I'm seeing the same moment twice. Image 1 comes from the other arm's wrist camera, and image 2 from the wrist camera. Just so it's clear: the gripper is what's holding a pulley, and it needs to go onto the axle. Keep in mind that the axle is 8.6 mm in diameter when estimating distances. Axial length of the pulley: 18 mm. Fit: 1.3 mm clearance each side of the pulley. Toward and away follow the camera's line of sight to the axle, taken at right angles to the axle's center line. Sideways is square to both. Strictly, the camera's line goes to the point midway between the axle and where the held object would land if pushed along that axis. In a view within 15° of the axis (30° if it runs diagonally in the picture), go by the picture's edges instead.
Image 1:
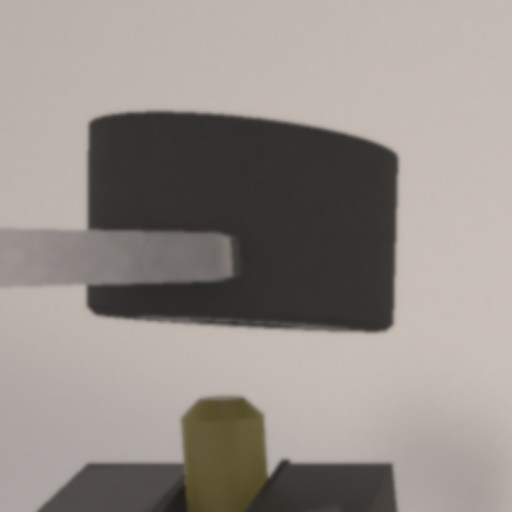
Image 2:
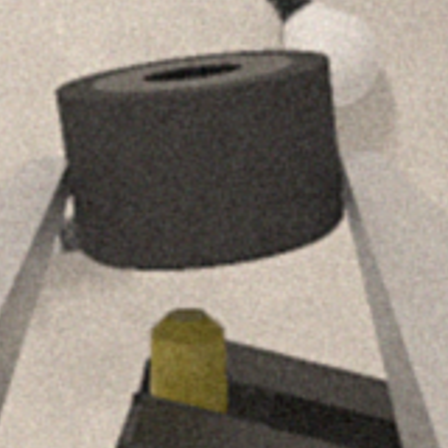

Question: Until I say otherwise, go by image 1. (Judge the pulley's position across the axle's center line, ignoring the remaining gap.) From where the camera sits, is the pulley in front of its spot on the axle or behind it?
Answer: in front

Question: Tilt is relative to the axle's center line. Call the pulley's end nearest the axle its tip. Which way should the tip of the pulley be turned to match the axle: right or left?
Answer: Right

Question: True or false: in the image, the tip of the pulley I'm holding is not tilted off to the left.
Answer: False

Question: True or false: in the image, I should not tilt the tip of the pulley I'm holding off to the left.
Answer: True

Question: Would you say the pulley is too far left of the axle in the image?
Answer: No

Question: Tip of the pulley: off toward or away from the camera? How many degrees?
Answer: Toward, 5°
